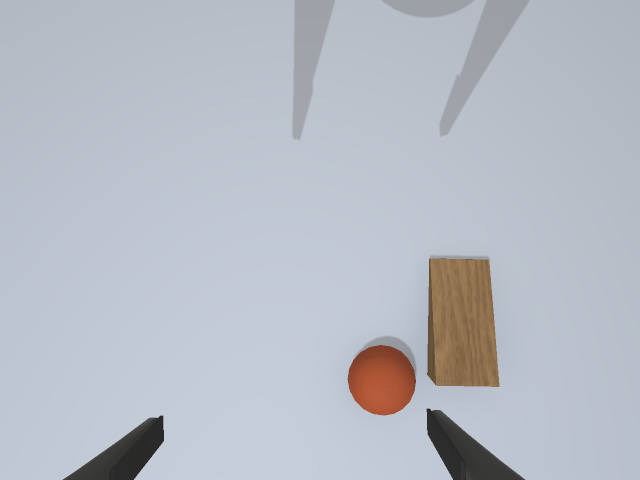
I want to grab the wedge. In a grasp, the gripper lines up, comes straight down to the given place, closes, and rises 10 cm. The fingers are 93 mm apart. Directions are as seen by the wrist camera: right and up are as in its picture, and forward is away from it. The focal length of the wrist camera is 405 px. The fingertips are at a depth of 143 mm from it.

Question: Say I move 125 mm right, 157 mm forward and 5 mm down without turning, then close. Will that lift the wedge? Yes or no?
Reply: Yes
